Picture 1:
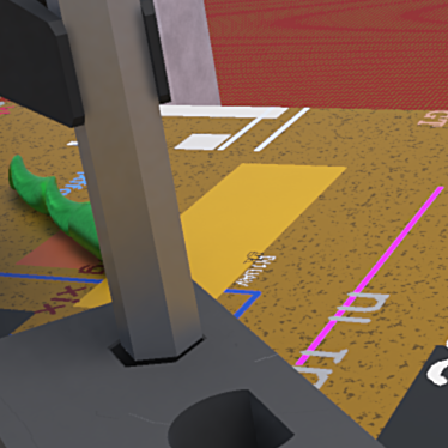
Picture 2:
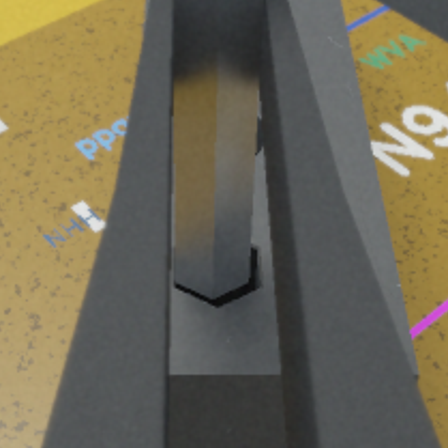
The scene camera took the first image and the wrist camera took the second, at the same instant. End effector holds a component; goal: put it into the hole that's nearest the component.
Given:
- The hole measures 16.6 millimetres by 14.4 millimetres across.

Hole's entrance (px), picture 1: (156, 342)
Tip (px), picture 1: (161, 340)
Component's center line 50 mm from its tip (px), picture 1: (105, 64)
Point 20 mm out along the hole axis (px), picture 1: (135, 238)
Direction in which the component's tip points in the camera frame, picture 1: [0.09, 0.91, 0.41]
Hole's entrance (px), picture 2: (217, 266)
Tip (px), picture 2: (211, 265)
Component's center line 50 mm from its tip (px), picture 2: (216, 28)
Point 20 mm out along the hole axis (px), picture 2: (219, 182)
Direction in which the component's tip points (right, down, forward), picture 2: [0.00, 0.82, 0.58]
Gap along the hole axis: 0.2 mm
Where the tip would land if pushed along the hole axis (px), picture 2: (211, 266)
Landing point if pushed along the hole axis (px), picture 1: (162, 341)

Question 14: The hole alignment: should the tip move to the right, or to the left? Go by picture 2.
Right

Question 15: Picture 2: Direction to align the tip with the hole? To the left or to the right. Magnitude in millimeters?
Right, 0.9 mm

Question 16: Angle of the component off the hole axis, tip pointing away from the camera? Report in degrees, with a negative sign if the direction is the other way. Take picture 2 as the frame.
0
